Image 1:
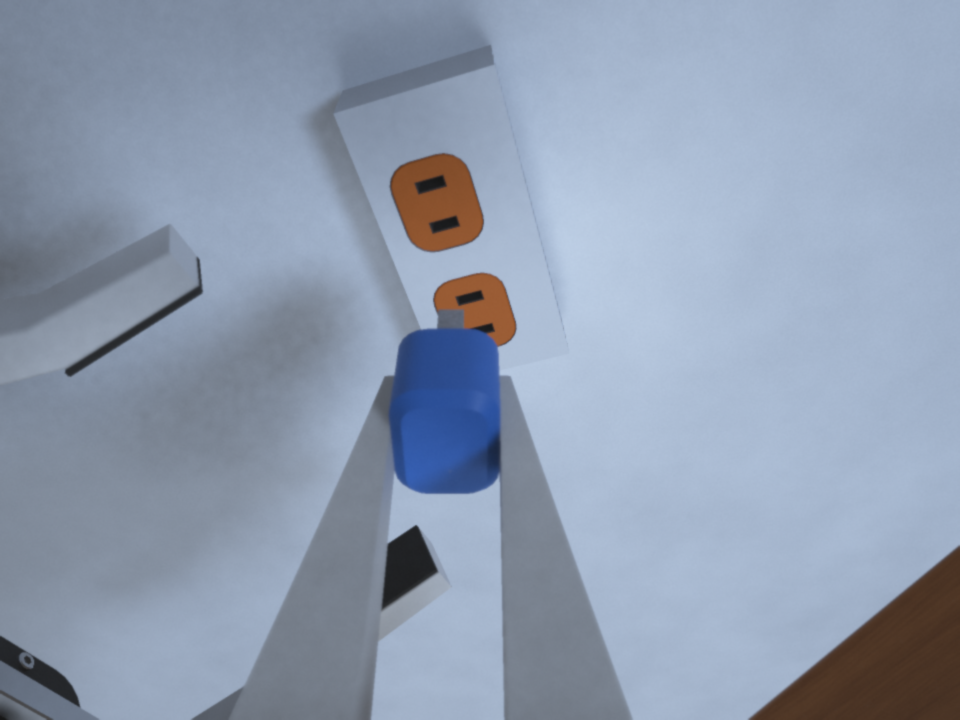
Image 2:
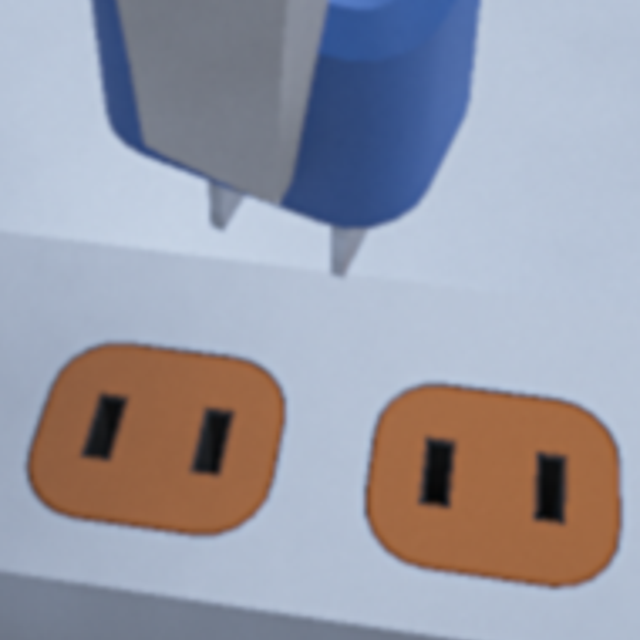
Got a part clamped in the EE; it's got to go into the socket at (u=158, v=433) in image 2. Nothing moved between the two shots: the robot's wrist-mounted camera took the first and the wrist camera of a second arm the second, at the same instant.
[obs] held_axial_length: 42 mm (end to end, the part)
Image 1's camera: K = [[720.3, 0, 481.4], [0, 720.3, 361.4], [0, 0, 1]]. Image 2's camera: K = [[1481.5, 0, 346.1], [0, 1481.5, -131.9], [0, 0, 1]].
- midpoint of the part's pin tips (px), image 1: [452, 332]
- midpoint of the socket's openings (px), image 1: [437, 205]
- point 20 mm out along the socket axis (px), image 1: [436, 237]
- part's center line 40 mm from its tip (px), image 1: [445, 445]
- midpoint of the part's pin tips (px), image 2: [290, 230]
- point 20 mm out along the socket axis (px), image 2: [145, 328]
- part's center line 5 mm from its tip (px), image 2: [289, 197]
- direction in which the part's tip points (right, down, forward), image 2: [-0.02, 0.77, 0.64]
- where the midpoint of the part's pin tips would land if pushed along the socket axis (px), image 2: [295, 459]
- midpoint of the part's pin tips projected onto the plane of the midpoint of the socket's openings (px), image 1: [451, 254]
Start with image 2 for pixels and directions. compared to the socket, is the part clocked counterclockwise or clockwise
clockwise
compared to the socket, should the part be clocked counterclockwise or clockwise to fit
counterclockwise
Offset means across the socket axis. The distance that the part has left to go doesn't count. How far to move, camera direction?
5 mm away from the camera.
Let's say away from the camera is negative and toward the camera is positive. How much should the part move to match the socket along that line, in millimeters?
-5 mm
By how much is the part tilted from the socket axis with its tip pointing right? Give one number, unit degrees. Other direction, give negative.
0
